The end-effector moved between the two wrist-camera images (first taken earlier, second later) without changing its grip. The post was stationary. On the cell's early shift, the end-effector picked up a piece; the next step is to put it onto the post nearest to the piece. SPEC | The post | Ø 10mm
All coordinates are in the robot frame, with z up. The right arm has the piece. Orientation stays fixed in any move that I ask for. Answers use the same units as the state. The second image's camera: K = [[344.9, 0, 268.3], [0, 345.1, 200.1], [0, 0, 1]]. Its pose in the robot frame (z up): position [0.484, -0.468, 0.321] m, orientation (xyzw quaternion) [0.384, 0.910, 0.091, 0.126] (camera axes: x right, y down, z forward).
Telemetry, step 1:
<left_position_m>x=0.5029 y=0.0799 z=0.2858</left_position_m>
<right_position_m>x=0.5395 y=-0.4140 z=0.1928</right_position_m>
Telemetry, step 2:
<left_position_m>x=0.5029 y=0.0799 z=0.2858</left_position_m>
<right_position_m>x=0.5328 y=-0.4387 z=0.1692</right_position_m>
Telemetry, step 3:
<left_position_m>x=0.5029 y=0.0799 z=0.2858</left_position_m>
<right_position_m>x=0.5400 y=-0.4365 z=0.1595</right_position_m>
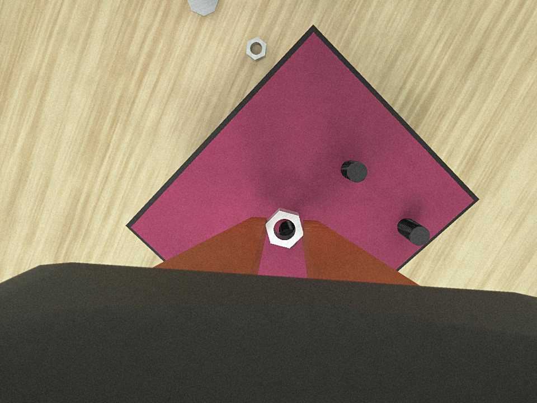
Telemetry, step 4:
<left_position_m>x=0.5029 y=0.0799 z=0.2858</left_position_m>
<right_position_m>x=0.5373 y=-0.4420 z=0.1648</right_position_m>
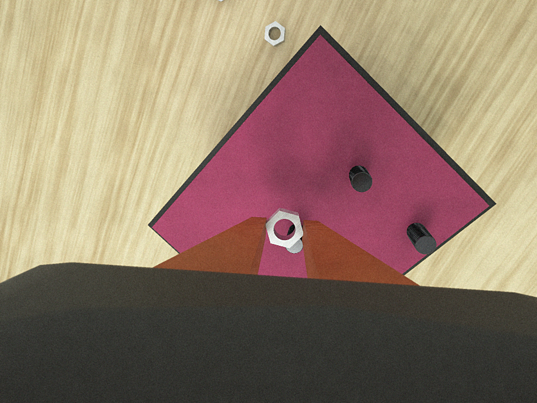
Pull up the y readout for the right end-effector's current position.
-0.4420
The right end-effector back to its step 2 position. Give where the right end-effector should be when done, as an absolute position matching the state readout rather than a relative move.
x=0.5328 y=-0.4387 z=0.1692
